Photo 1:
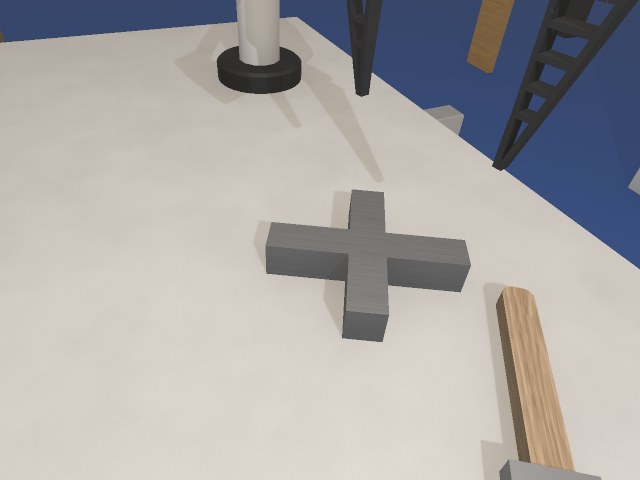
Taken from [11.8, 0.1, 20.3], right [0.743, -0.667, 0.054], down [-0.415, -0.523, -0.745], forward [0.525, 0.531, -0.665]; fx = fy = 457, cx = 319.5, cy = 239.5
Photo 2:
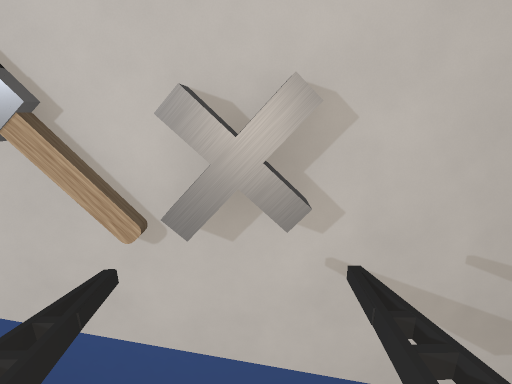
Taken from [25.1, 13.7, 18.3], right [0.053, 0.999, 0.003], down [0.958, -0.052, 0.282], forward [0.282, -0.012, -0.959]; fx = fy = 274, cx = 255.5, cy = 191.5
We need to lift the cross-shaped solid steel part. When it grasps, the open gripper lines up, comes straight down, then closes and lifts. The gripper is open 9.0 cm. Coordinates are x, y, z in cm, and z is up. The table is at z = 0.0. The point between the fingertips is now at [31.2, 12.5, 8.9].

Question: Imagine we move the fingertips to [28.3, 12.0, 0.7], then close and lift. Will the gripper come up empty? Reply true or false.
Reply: false

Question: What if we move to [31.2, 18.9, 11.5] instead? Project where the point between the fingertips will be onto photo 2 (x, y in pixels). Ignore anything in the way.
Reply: [437, 312]

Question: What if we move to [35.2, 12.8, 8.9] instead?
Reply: [245, 354]

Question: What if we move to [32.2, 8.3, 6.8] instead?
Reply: [149, 272]
